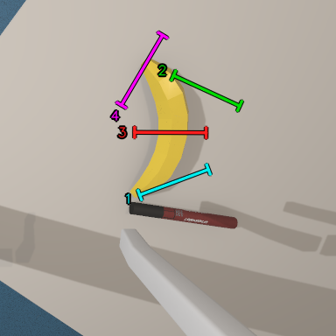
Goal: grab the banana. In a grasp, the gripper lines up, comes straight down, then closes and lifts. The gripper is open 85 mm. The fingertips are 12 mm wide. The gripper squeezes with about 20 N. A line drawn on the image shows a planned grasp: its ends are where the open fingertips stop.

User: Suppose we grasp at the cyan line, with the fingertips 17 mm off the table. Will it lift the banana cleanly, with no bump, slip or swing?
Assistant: No.
